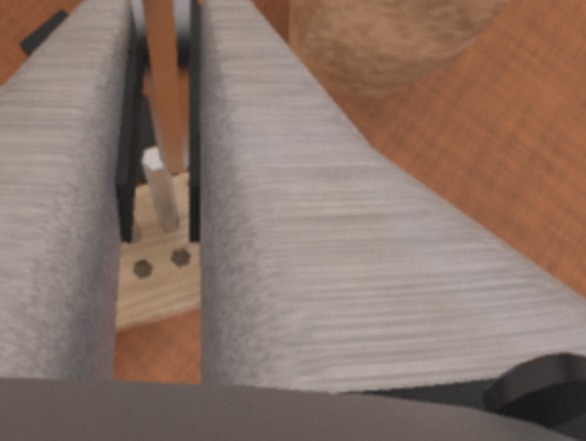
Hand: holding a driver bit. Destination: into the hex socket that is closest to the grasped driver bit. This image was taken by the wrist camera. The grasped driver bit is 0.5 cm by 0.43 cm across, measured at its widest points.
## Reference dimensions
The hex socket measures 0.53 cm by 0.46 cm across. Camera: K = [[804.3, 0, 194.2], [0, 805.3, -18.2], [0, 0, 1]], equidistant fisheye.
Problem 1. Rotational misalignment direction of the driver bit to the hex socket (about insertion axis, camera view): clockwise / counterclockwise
clockwise
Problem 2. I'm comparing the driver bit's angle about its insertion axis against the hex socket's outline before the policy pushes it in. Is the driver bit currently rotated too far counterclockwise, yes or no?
No.
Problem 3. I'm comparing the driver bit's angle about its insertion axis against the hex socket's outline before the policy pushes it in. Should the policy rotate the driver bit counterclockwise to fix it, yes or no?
Yes.
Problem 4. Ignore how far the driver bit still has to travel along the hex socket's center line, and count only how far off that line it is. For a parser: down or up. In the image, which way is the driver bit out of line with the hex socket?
up
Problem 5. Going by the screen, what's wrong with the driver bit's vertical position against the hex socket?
It's high
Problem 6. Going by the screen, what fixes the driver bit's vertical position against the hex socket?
Bring it lower
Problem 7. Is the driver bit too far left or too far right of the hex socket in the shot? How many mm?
Right, 2 mm
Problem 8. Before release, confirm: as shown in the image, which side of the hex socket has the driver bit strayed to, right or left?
Right
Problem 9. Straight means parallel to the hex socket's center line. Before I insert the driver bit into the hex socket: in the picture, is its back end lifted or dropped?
Dropped
